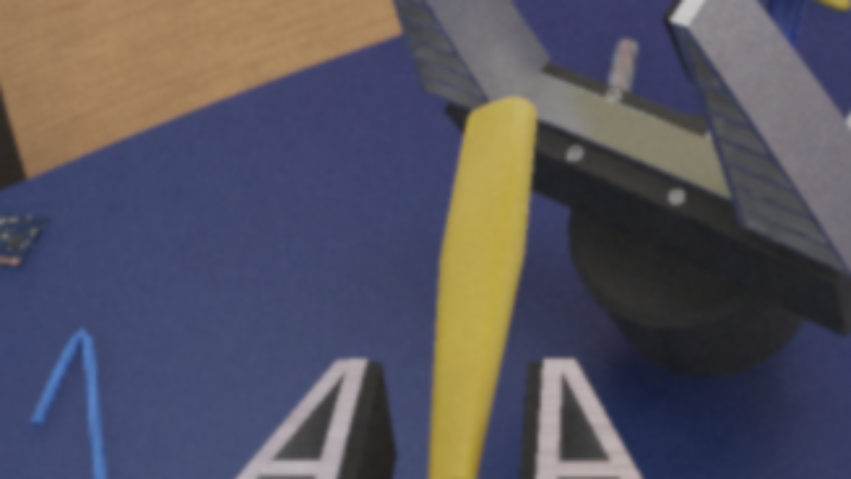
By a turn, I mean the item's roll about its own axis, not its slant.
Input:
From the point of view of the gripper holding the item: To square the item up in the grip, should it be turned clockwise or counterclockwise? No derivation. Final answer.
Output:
clockwise
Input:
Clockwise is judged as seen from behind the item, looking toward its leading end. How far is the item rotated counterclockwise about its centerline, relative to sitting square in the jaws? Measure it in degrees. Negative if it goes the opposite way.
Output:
+18
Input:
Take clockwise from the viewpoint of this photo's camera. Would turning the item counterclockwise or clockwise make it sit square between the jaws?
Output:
clockwise
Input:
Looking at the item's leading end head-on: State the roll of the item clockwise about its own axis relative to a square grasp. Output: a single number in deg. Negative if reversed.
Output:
+18
